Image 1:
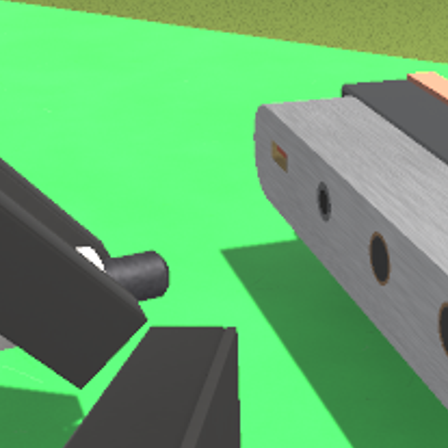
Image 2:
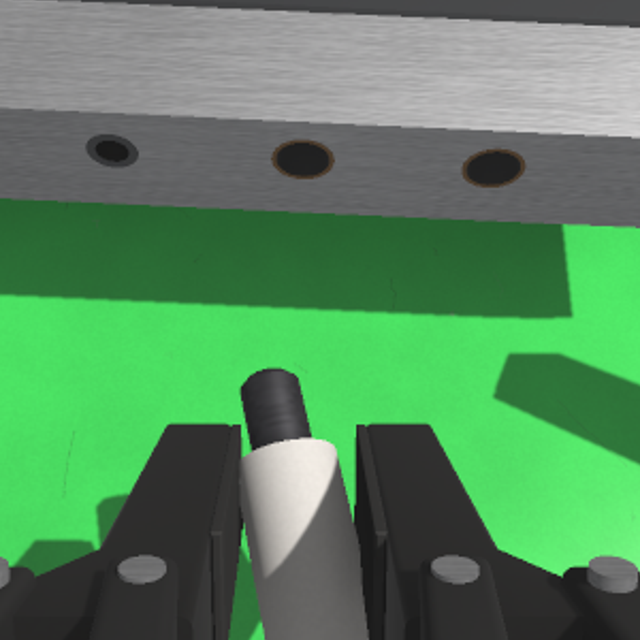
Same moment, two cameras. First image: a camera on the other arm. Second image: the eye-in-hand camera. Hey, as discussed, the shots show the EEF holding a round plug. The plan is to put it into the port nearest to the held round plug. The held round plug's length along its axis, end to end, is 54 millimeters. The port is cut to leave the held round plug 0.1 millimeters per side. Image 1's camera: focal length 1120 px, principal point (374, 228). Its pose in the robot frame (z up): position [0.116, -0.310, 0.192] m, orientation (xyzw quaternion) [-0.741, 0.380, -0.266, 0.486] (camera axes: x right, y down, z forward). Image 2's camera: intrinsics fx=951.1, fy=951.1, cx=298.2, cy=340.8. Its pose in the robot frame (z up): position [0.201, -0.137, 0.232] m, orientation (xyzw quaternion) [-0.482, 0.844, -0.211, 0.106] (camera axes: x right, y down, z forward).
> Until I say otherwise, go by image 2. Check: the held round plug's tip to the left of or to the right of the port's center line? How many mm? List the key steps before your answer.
Tip at (267, 378), port at (302, 159)
Gap along the axis ≈ 43.6 mm
Pushed straight in, it lands at (281, 151)
Its miss has a component of 22.0 px left
Scale that way ≈ 5.7 px/mm
Offset = 22.0 / 5.7 = 3.9 mm
=> left, 3.9 mm
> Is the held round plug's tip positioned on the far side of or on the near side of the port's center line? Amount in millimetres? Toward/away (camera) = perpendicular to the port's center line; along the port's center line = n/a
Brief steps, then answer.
Image 2: tip at (267, 378), port at (302, 159)
Image 1: tip at (162, 272), port at (379, 258)
Let g be the gap along the axis, d the offset away from image 2's camera, and s the offset to the right in image 2
s ≈ -3.9 mm
In image 2 it looks 33.1 mm out along the axis: 0.79 g + 0.62 d + 0.01 s = 33.1
In image 1 it looks -3.5 mm across the axis (down is positive): 0.89 d + 0.45 s = -3.5
Solving: g = 43.5 mm, d = -2.0 mm
=> near side, 2.0 mm
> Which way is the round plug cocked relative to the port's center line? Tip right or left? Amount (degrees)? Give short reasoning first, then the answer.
Tip at (267, 378)
30 mm back along its center line: (308, 567)
If it were straight, that would be at (256, 573)
The difference has a component of 51.5 px right
At about 7.21 px/mm, that's 51.5 / 7.21 = 7.1 mm
Its tail end leans asin(7.1 / 30) = 14° that way, so its tip points left
=> left, 14 deg
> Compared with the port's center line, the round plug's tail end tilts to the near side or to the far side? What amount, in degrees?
near side, 3 deg
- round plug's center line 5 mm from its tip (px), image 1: (138, 277)
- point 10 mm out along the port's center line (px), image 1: (333, 265)
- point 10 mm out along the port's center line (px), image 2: (300, 206)
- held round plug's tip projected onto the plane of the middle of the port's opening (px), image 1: (372, 242)
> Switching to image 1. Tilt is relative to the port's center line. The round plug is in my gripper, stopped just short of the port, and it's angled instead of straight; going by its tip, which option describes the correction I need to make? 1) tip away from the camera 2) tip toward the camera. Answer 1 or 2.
2
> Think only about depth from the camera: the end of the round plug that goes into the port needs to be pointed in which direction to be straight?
Toward the camera
